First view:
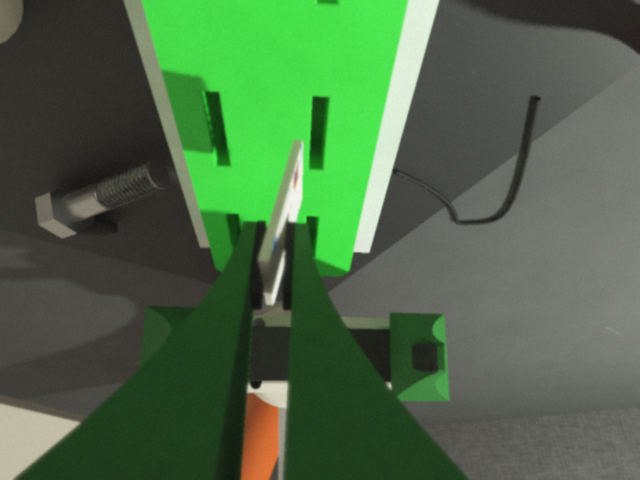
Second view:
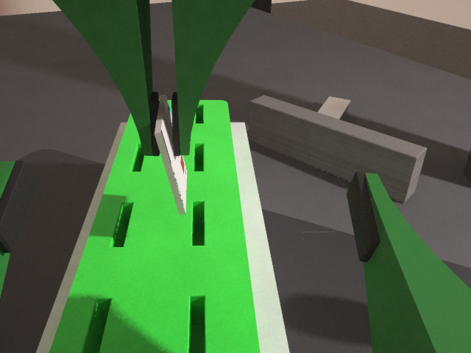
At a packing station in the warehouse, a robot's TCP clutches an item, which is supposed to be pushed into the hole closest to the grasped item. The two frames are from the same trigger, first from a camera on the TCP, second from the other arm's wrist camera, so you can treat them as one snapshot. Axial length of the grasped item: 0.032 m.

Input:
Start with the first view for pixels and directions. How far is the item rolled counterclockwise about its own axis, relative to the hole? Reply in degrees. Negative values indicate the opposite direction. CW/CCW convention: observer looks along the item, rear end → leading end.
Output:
0

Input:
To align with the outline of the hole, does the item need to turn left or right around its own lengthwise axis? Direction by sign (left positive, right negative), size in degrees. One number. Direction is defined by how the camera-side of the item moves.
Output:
0

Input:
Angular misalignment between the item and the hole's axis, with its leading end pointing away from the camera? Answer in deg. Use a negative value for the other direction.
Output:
-5

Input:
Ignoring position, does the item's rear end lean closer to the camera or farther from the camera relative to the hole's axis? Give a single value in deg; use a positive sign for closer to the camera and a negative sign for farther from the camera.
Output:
-5

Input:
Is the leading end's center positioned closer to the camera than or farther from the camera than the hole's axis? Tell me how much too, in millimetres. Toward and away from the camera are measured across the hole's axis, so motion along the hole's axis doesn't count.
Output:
0.0 mm

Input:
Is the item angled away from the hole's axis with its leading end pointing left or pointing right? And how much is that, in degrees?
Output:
11° right

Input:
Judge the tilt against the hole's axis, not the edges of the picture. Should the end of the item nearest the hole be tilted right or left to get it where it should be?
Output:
left

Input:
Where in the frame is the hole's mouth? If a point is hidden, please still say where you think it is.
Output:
(317, 136)

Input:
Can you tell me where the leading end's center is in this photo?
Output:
(298, 171)

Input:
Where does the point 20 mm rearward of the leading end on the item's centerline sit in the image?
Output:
(279, 238)

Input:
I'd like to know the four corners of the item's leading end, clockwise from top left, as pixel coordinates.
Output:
(294, 138), (303, 139), (301, 199), (294, 197)

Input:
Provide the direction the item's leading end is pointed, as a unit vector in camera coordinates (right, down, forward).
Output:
[0.19, -0.84, 0.50]

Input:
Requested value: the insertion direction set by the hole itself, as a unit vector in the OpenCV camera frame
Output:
[0.00, -0.82, 0.58]

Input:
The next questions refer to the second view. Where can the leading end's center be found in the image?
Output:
(183, 192)

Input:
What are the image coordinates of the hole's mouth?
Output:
(198, 221)

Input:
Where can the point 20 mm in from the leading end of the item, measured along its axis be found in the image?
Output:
(169, 144)

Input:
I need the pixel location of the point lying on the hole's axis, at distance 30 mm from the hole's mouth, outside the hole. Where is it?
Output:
(196, 149)

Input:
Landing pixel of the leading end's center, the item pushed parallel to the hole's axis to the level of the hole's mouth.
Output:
(184, 221)

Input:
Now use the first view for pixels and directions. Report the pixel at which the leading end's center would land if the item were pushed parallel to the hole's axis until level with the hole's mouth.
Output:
(299, 136)
